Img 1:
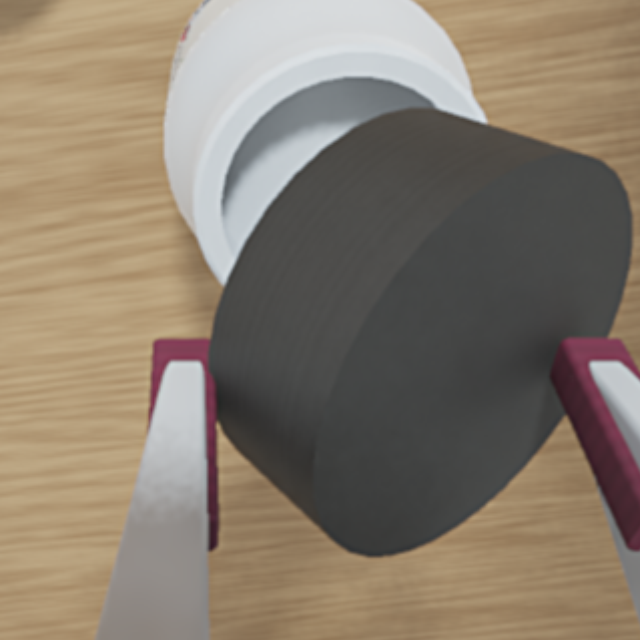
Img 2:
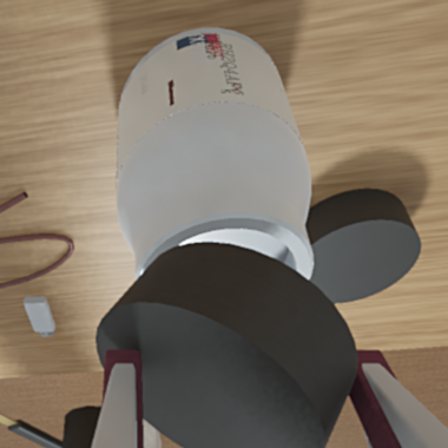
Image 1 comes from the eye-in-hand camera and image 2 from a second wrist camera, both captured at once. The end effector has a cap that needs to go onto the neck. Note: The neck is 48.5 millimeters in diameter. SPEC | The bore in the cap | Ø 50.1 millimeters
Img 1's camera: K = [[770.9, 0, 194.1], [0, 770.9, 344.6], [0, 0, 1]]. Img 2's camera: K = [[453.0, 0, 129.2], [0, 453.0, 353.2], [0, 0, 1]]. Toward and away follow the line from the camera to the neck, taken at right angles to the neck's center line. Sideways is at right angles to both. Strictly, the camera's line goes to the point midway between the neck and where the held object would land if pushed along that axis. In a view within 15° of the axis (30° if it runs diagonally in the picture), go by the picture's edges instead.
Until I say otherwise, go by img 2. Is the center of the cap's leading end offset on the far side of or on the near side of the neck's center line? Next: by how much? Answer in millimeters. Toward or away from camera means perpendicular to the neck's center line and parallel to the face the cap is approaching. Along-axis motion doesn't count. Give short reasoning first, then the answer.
Img 2: leading end at [236, 337], neck at [222, 283]
Img 1: leading end at [368, 305], neck at [345, 204]
Let g be the gap along the axis, d the offset away from img 2's camera, and s the offset to the right in img 2
s ≈ 1.6 mm
In img 2 it looks 13.2 mm out along the axis: 0.76 g + 0.65 d - 0.01 s = 13.2
In img 1 it looks 13.9 mm out along the axis: 0.39 g - 0.9 d - 0.21 s = 13.9
Solving: g = 22.6 mm, d = -6.0 mm
=> near side, 6.0 mm

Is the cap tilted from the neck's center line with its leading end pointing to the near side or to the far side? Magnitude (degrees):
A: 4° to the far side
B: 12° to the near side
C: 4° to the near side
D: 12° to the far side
D

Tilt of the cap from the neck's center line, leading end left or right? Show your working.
Leading end at [236, 337]
20 mm back along its center line: [196, 398]
If it were straight, that would be at [248, 413]
The difference has a component of 48.6 px left
At about 4.68 px/mm, that's 48.6 / 4.68 = 10.4 mm
Its back end leans asin(10.4 / 20) = 31° that way, so its leading end points right
=> right

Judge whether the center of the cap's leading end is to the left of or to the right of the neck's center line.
right
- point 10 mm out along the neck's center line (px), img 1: [356, 228]
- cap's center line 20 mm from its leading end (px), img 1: [485, 375]
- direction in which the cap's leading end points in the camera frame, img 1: [-0.55, -0.46, 0.70]
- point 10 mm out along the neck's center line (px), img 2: [226, 312]
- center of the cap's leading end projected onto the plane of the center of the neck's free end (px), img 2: [226, 267]
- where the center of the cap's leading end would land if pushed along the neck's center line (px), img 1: [341, 241]

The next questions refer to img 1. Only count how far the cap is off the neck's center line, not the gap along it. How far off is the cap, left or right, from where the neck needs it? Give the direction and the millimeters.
2.8 mm left

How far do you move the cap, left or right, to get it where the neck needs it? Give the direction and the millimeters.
2.8 mm right

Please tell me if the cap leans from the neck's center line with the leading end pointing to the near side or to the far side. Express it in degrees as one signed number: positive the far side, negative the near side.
-19

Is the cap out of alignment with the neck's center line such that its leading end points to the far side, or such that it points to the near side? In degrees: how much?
near side, 19°
